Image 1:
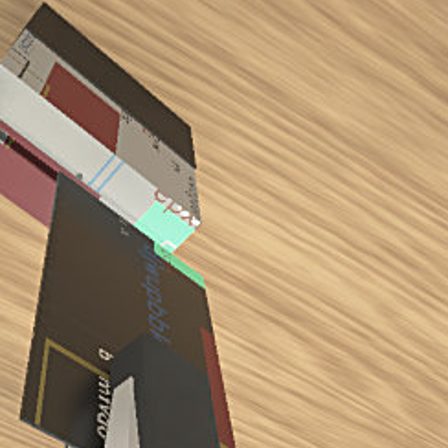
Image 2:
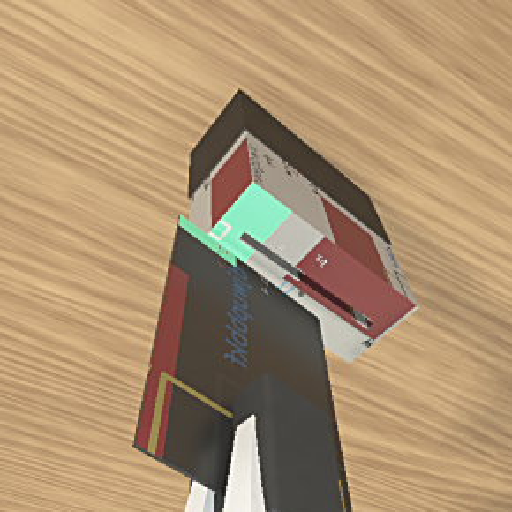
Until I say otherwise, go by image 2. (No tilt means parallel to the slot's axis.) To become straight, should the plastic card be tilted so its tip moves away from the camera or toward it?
It should be tilted so its tip moves toward the camera.
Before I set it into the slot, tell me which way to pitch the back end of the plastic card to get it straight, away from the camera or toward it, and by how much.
Away from the camera by 3°
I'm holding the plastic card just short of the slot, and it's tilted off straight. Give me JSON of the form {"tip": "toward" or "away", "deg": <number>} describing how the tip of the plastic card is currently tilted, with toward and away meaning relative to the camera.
{"tip": "away", "deg": 3}
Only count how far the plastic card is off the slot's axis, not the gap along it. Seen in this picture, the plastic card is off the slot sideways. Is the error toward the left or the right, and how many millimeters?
Toward the left, 16.5 mm
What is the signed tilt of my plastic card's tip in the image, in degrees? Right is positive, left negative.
2°
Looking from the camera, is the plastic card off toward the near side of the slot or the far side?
Near side
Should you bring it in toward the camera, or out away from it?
Out away from it
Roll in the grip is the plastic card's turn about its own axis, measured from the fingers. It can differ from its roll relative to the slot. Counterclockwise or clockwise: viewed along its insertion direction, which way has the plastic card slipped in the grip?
It has slipped counterclockwise in the grip.
